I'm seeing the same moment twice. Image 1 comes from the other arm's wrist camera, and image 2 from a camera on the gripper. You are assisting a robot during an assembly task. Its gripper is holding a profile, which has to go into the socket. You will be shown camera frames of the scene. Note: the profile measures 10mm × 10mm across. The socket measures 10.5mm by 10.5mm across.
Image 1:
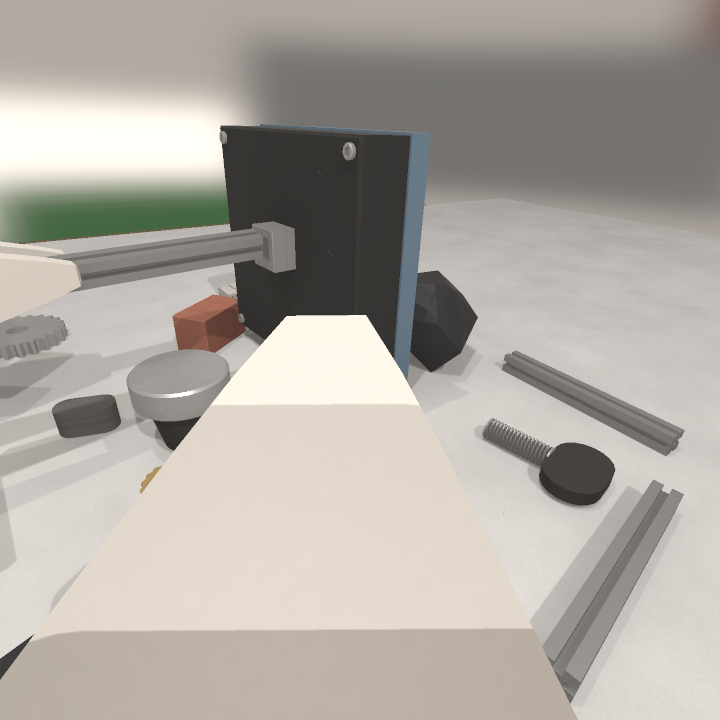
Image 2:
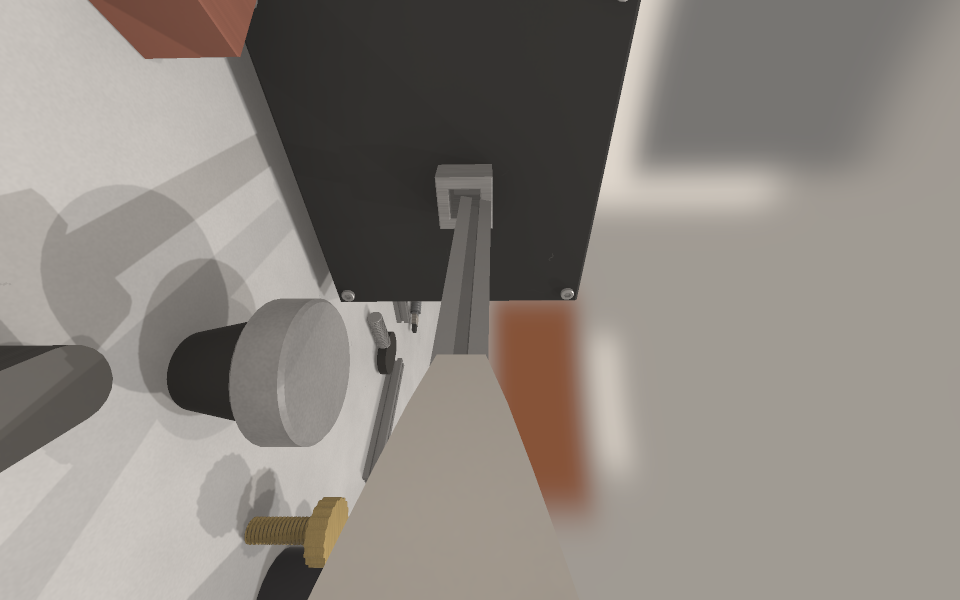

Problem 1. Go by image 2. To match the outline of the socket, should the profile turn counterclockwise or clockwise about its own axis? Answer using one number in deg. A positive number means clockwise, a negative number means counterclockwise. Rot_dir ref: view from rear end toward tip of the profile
-11
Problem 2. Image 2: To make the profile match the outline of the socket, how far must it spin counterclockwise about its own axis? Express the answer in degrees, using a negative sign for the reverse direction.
11
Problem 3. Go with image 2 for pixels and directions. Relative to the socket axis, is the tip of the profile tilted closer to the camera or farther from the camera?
farther
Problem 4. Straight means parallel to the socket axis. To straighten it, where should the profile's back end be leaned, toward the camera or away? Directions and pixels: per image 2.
It should be leaned away from the camera.
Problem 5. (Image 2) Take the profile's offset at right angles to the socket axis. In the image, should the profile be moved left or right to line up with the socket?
Left
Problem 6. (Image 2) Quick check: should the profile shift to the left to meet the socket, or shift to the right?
It should shift to the left.
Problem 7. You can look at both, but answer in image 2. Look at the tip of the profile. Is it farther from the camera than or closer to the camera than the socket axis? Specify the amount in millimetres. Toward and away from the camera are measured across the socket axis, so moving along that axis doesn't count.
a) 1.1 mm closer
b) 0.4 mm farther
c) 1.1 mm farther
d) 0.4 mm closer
c
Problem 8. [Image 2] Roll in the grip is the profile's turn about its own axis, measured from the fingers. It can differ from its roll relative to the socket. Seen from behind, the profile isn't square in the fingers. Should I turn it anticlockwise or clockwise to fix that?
anticlockwise
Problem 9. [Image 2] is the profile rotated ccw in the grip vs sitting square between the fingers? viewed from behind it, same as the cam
no
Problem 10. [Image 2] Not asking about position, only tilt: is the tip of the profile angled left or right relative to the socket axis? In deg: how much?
right, 1°
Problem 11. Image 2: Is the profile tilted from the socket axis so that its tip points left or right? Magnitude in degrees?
right, 1°
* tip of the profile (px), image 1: [257, 243]
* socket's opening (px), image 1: [262, 248]
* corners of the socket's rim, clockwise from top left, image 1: [256, 234], [267, 239], [269, 262], [258, 257]
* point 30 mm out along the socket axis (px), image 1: [199, 257]
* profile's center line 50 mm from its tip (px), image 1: [141, 261]
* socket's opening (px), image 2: [464, 204]
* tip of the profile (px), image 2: [473, 212]
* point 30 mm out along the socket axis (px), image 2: [460, 253]
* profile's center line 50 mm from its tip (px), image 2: [463, 309]
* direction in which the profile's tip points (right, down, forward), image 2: [0.03, -0.63, 0.77]
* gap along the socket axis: 3.0 mm
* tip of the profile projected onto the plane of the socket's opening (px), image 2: [473, 208]
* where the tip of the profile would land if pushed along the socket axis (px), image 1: [263, 242]
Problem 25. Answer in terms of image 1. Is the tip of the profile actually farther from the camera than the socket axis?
no
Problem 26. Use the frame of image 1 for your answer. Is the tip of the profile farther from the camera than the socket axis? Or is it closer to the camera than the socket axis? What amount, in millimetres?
closer, 2.2 mm
